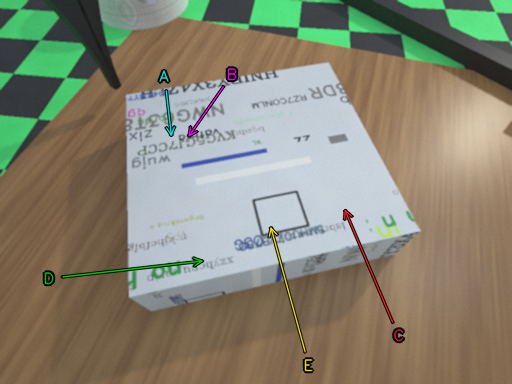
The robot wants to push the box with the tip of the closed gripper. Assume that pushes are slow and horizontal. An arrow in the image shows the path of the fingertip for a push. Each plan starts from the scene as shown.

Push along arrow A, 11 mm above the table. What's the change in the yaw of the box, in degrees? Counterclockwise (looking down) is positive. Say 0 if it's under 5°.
10

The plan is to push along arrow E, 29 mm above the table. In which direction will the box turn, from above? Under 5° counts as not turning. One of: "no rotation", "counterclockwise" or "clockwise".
no rotation

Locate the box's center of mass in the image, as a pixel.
(252, 169)
